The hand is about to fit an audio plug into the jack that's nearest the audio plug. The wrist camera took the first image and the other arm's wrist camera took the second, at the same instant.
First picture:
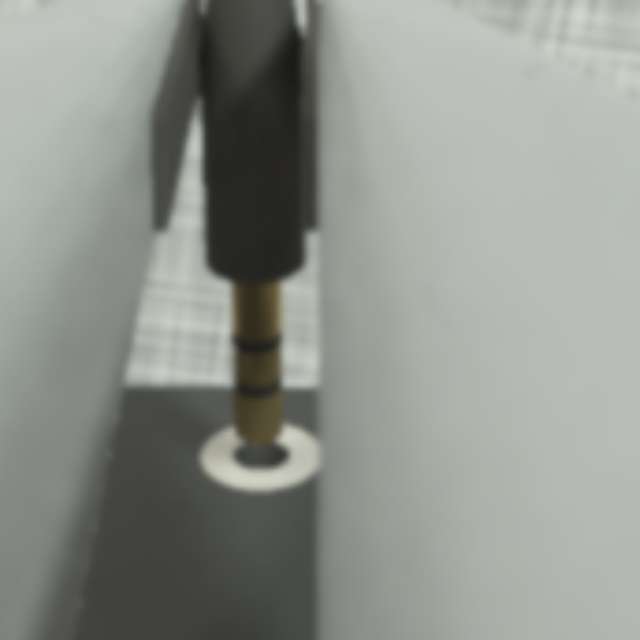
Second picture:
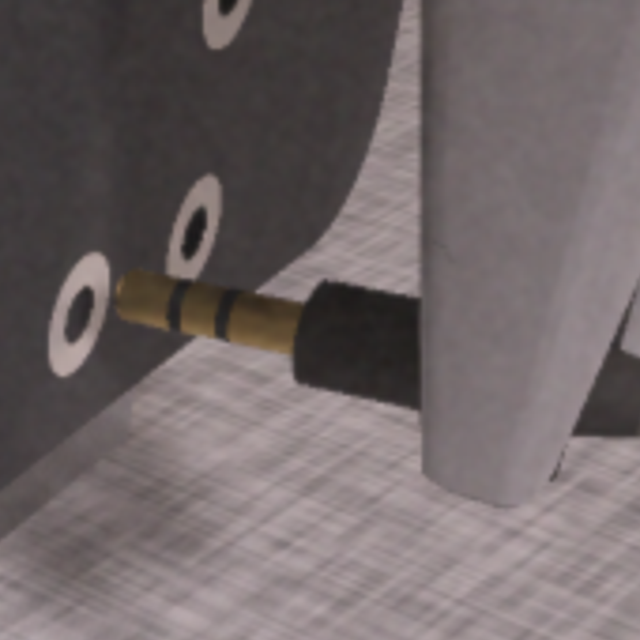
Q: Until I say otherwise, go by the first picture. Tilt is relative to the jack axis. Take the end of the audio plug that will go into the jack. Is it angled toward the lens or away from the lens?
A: Away from the lens

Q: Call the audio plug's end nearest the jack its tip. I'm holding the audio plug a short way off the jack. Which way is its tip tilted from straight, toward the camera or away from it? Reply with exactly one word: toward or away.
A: away

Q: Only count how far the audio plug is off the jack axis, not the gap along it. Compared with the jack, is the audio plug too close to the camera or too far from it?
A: Too close

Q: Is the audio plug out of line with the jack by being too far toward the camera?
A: Yes

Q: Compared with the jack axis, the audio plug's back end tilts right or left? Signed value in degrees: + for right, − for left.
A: 0
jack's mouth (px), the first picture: [261, 455]
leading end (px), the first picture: [259, 435]
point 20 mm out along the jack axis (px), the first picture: [258, 198]
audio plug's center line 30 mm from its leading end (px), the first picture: [251, 37]
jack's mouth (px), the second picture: [78, 314]
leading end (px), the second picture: [122, 292]
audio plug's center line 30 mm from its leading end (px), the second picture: [555, 382]
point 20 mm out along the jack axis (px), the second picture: [344, 394]
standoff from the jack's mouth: 3 mm
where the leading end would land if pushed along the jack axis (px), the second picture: [82, 281]
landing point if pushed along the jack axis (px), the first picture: [259, 474]

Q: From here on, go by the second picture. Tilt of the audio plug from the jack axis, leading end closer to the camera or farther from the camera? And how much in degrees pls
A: farther, 2 degrees
